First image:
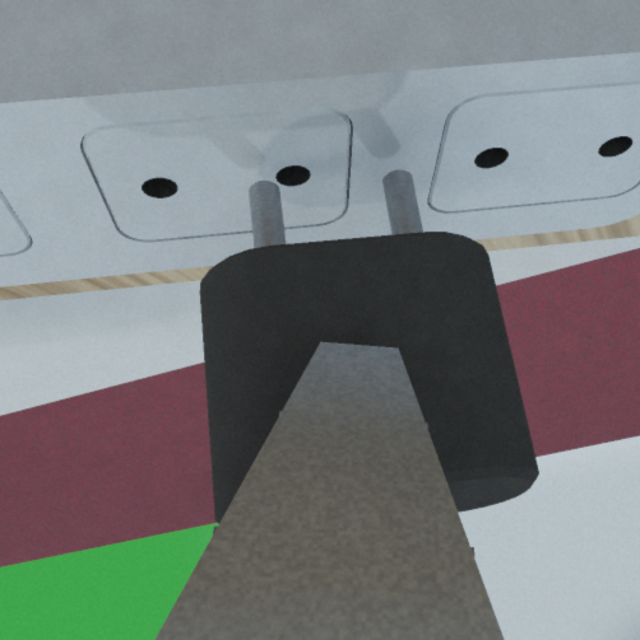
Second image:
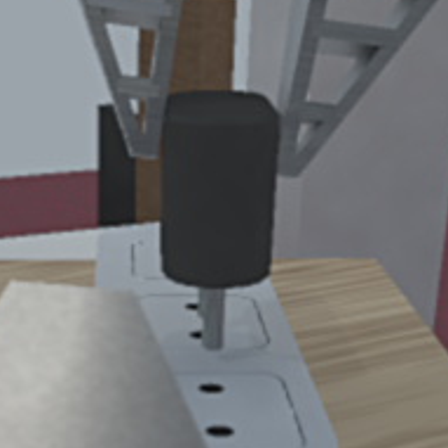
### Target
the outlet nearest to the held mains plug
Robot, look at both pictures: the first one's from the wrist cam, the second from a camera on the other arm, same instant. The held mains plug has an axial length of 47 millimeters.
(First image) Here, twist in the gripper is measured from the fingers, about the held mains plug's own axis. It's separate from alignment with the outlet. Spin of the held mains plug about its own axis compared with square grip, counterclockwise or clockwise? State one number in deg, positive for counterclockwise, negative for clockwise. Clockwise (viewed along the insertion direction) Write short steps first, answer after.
Across its tip, its midline runs from (248, 188) to (411, 175)
Square in the fingers, that would run from (248, 188) to (411, 175)
So it's rolled about 0°
So: 0
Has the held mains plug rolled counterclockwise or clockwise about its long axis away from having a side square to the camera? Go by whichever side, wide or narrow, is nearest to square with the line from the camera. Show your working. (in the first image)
Across its tip, its midline runs from (248, 188) to (411, 175)
Square to the camera, that would run from (250, 194) to (411, 169)
So it's rolled about 7° clockwise
So: clockwise
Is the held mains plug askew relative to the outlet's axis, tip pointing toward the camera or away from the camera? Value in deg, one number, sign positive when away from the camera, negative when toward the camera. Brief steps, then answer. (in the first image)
If it were straight, the held mains plug would be seen about 56° from end-on
It's seen about 56° from end-on
Its back end leans 56 - 56 = 0°
So: 0
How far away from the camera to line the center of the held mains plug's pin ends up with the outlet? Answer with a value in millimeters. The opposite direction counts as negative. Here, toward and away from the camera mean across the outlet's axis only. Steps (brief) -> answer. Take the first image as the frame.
The first image: tip at (330, 181), outlet at (227, 182)
The second image: tip at (209, 331), outlet at (197, 320)
Let g be the gap along the axis, d the offset away from the first image's camera, and s the offset to the right in the first image
s ≈ 14.7 mm
In the first image it looks 0.8 mm out along the axis: 0.82 g + 0.57 d - 0.04 s = 0.8
In the second image it looks 2.6 mm across the axis (right is positive): -1.0 d + 0.1 s = 2.6
Solving: g = 2.5 mm, d = -1.1 mm
So: 1.1
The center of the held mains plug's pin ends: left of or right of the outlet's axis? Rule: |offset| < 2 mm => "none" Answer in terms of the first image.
right
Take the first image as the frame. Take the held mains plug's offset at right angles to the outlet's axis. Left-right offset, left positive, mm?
-14.7 mm
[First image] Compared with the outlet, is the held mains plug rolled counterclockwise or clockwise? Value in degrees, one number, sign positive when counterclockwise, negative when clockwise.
-1
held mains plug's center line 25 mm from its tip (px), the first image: (354, 342)
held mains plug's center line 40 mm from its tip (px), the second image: (217, 138)
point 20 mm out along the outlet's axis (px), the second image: (201, 232)
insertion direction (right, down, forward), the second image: [0.02, 0.92, 0.40]
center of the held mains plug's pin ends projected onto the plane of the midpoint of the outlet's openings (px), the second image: (209, 343)
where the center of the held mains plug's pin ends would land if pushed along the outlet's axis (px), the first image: (328, 166)
